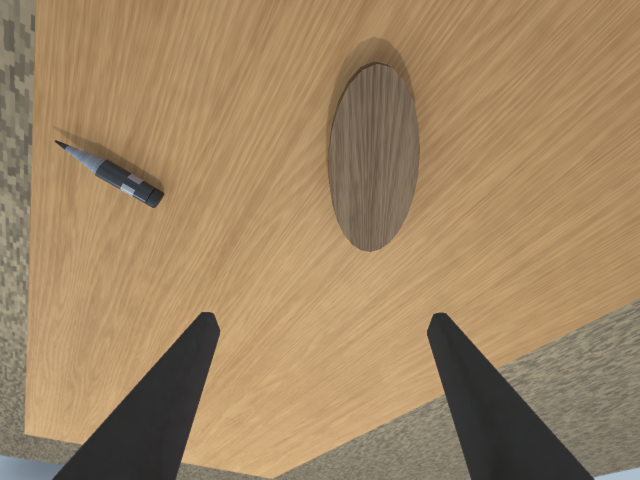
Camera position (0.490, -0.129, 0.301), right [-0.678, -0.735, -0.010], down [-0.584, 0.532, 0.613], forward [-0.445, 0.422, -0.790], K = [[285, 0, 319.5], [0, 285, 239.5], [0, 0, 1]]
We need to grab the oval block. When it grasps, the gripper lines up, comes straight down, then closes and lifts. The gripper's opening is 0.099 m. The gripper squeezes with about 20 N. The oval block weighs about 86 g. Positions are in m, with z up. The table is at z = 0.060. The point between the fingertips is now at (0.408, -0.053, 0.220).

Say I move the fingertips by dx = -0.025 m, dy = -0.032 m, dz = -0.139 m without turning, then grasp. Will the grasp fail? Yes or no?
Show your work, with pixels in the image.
Open fingertips: (312, 181) and (430, 181)
Their height above the table: 0.021 m
Way in: clear.
Between the pads: nothing. They close 0.007 m short of it.
Answer: Yes
